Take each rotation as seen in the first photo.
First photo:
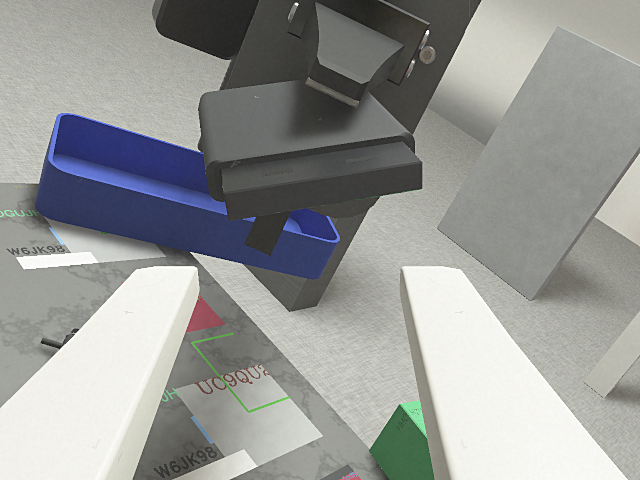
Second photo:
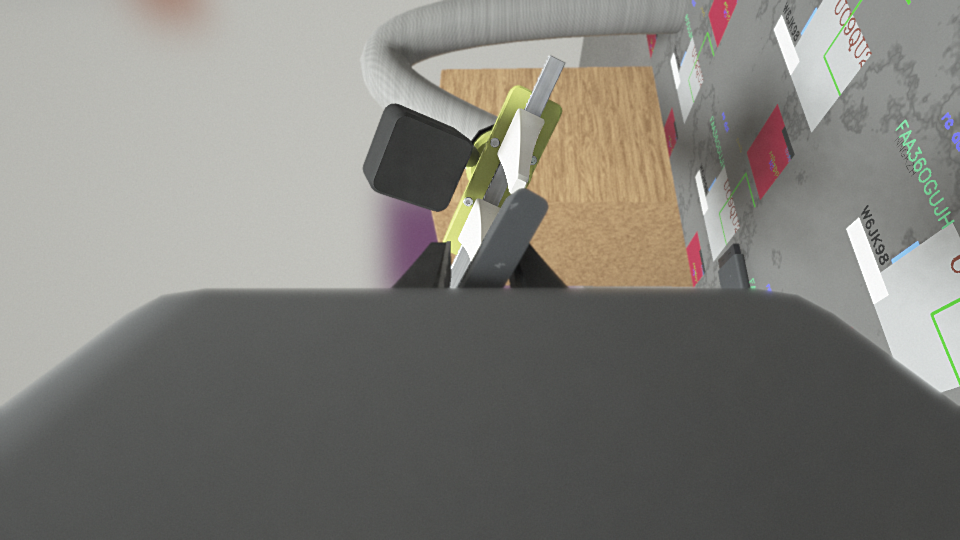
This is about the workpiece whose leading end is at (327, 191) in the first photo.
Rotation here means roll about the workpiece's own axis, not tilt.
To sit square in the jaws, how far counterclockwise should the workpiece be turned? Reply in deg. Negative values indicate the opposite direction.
-29
